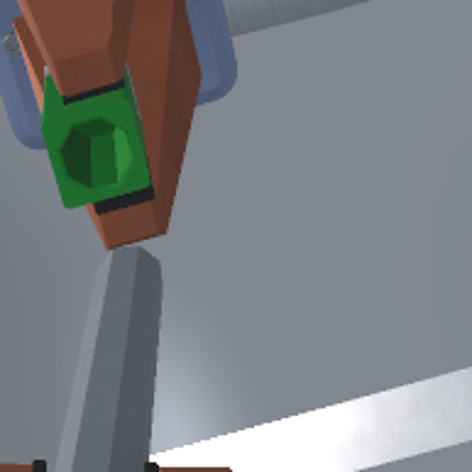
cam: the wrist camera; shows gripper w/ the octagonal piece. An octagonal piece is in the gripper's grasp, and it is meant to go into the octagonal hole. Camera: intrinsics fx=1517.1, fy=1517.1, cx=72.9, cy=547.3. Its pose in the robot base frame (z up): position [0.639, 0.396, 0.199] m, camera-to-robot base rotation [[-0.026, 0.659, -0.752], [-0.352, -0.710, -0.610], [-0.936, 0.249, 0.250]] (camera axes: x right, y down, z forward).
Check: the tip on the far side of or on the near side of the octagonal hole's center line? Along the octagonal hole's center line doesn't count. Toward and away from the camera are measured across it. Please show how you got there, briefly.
Tip at (130, 276), octagonal hole at (96, 155)
Gap along the axis ≈ 15.7 mm
Pushed straight in, it lands at (127, 242)
Its miss has a component of 89.9 px to the far side
Scale that way ≈ 6.48 px/mm
Offset = 89.9 / 6.48 = 13.9 mm
=> far side
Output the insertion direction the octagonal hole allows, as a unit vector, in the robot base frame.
[-0.98, -0.19, 0.09]
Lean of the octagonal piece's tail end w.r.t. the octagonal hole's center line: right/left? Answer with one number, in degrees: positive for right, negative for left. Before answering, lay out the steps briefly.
Tip at (130, 276)
50 mm back along its center line: (112, 404)
If it were straight, that would be at (144, 420)
The difference has a component of 30.8 px left
At about 8.63 px/mm, that's 30.8 / 8.63 = 3.6 mm
Its tail end leans asin(3.6 / 50) = 4° that way, so its tip points right
=> -4
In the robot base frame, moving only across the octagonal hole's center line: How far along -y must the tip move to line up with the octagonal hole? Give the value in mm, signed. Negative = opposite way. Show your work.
Move right ≈ -3.8 mm, along [-0.04, -0.27, -0.96]
Move to the far side ≈ -13.9 mm, along [0.20, -0.94, 0.26]
y: -3.8 × -0.27 + -13.9 × -0.94 = 14.1 mm
=> -14.1
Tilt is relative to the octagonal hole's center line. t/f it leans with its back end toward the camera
true
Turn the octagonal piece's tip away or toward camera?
toward
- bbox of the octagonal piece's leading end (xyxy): [98, 245, 162, 307]
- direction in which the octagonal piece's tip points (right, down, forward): [0.08, -0.45, 0.89]
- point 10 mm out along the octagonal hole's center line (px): (96, 173)
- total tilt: 5°
